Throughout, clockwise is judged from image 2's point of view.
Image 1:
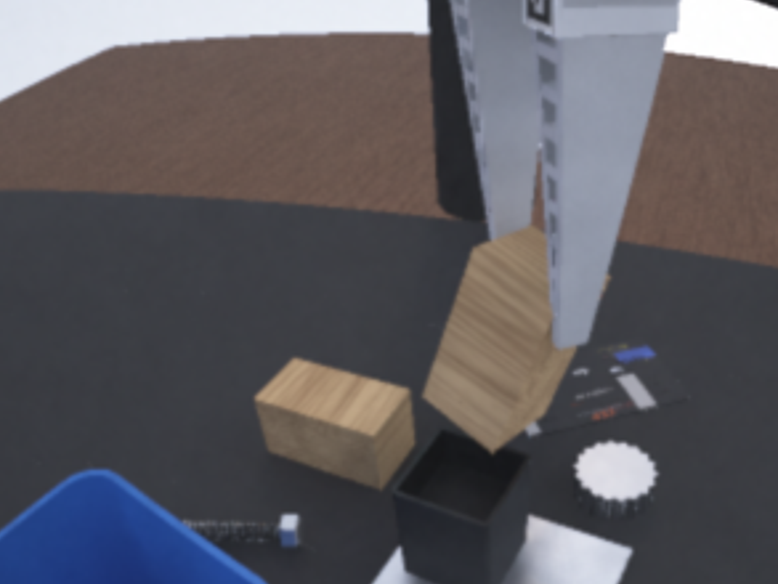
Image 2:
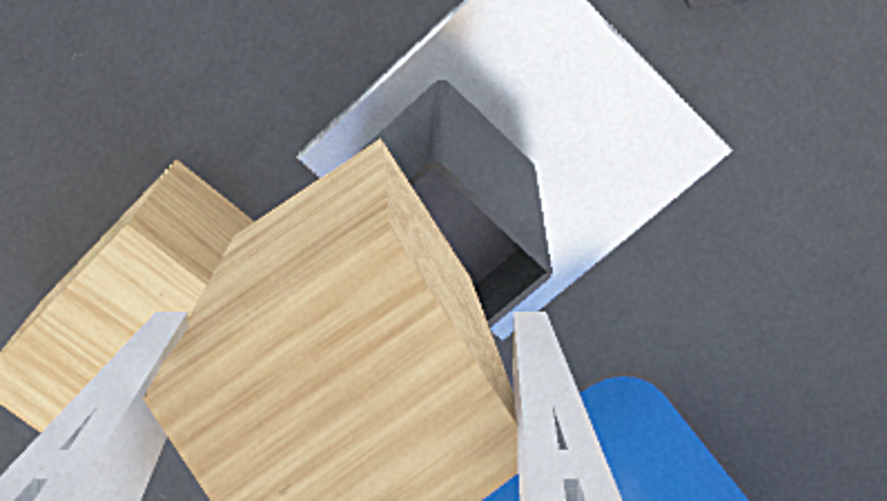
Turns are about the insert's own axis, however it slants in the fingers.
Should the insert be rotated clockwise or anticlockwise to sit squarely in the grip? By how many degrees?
32.7° clockwise

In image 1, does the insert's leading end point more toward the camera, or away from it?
Away
